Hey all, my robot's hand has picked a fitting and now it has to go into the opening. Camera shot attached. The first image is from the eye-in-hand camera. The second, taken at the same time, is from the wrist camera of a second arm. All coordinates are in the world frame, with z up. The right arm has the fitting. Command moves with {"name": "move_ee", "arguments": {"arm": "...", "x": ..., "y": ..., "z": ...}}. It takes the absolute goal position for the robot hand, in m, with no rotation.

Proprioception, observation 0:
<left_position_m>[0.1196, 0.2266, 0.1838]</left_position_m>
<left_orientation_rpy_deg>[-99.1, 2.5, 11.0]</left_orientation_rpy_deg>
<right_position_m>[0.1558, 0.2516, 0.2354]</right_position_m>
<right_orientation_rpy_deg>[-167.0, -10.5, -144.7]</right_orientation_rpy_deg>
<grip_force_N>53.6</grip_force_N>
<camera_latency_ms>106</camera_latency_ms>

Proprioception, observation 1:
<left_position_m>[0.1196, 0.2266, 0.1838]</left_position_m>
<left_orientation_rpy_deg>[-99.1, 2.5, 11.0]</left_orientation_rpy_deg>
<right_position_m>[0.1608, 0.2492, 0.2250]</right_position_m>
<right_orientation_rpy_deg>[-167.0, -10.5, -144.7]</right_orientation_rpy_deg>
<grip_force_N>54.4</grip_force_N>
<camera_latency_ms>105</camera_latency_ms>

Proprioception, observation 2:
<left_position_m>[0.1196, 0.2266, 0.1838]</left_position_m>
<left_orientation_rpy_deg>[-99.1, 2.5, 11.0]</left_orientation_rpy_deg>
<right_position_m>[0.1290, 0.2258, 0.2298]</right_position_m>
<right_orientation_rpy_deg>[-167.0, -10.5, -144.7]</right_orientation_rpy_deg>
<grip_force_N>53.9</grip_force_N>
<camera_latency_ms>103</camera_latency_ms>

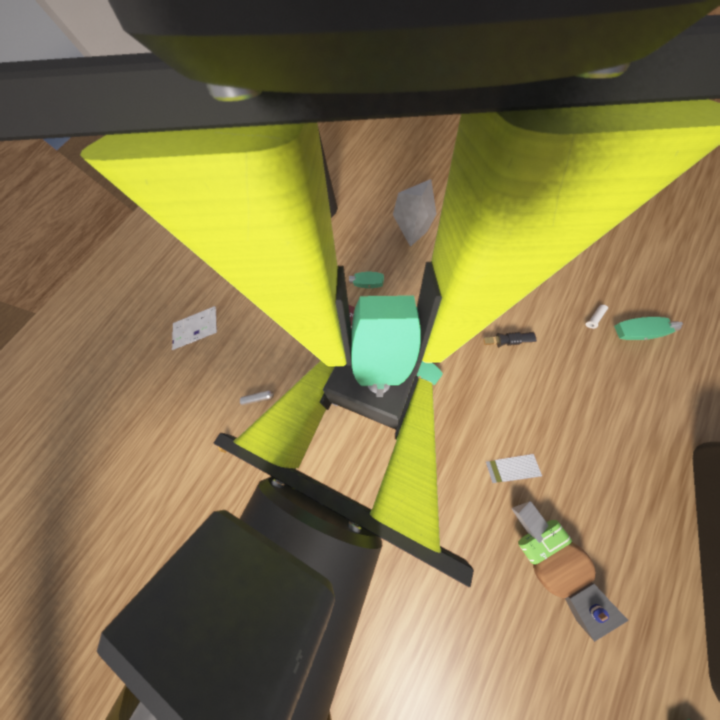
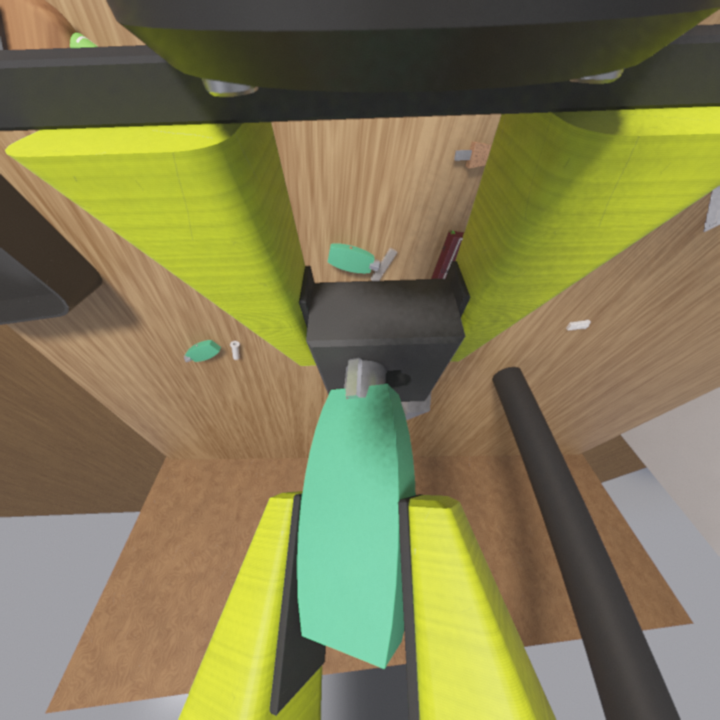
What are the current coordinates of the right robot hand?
[0.1290, 0.2258, 0.2298]

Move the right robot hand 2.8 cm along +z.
{"name": "move_ee", "arguments": {"arm": "right", "x": 0.1290, "y": 0.2258, "z": 0.2578}}

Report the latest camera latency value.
103 ms
